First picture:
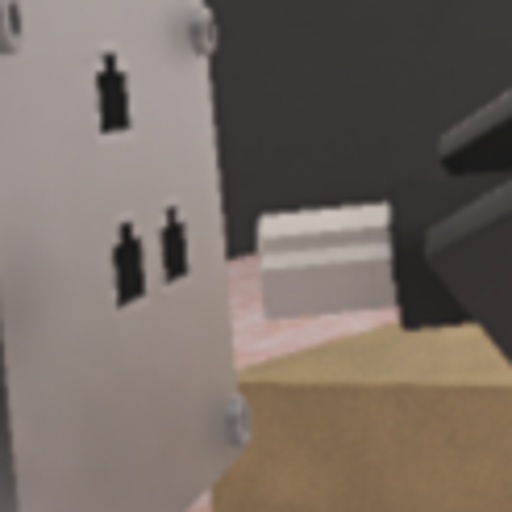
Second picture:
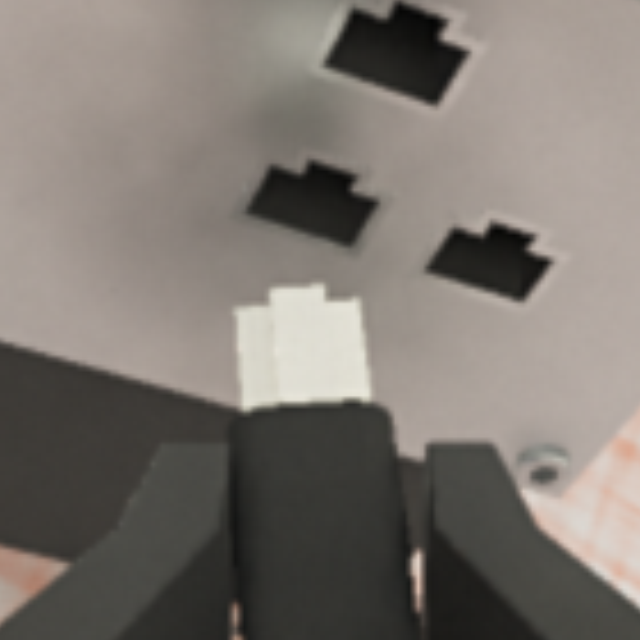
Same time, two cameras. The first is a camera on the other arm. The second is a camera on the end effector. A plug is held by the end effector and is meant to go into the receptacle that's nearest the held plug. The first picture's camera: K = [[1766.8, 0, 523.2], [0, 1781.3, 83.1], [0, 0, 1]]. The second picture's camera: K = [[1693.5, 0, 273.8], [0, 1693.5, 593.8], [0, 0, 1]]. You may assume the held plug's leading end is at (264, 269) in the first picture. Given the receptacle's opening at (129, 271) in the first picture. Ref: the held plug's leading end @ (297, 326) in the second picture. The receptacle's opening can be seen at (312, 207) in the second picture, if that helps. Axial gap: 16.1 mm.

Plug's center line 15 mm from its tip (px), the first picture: (394, 256)
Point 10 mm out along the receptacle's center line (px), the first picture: (213, 264)
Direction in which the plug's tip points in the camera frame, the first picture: [-0.99, 0.10, -0.03]
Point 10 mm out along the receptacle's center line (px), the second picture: (311, 276)
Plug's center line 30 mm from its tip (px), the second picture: (323, 583)
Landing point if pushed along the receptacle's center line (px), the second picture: (299, 211)
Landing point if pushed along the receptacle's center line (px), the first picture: (127, 281)
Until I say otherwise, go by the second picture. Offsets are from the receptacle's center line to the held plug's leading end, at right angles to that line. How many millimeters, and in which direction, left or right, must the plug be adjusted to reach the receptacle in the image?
1 mm, right
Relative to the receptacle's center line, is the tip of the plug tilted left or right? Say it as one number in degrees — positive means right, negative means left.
-5
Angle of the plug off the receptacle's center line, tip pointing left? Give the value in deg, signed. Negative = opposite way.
5
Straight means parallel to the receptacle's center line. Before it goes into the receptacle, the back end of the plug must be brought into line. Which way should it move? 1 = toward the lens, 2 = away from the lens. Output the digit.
1
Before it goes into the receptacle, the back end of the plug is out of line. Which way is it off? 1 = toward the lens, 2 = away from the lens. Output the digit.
2
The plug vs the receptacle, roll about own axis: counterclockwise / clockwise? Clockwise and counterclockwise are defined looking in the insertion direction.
Counterclockwise
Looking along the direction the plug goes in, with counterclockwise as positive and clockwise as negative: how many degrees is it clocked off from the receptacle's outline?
24°
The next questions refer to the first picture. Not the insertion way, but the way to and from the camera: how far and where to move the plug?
1 mm farther from the camera
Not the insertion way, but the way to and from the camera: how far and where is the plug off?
1 mm too close to the camera
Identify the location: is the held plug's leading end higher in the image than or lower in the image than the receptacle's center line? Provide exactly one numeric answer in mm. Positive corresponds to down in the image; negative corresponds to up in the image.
1
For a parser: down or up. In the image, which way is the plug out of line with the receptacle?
down
